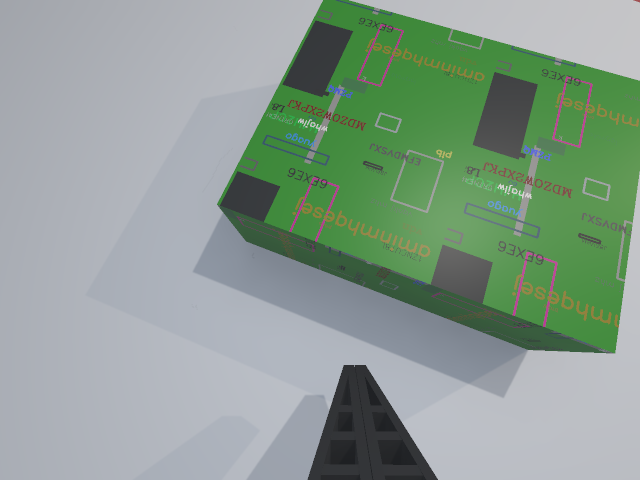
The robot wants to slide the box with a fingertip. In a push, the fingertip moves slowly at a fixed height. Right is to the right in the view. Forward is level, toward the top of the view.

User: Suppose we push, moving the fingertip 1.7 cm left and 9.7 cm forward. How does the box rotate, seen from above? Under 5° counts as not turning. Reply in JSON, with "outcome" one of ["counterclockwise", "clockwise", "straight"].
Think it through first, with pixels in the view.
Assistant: The push goes from (354, 377) to (308, 134).
In the view, it goes mostly up.
The center of mass is at (426, 171). Projected to the push's height, it's at (432, 161).
The push's line passes left of the center of mass.
Pushing up, left of the center of mass, turns it clockwise.
Answer: {"outcome": "clockwise"}
